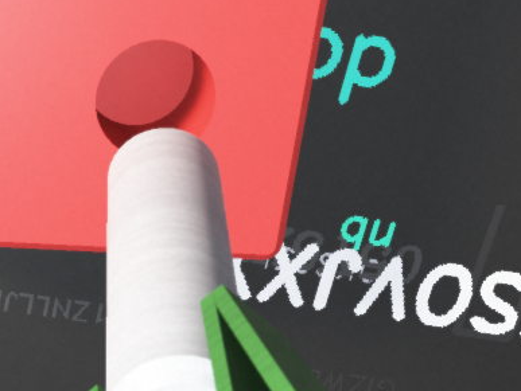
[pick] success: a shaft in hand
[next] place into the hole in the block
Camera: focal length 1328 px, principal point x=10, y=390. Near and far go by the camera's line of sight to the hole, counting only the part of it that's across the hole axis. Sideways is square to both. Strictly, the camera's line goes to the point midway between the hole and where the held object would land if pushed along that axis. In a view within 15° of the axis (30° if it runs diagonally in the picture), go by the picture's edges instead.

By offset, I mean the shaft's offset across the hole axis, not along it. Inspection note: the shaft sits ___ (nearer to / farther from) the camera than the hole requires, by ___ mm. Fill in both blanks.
Farther from, 1.2 mm

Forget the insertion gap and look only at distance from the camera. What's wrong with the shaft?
Too far from the camera.

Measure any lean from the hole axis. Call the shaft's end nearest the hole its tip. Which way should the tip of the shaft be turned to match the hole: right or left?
Left

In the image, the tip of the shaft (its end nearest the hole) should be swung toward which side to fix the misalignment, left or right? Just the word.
left

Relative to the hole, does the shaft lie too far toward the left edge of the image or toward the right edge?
It lies too far toward the left edge.

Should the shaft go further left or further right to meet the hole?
right

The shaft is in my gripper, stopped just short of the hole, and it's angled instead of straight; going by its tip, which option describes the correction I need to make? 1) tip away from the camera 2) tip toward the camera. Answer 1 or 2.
1
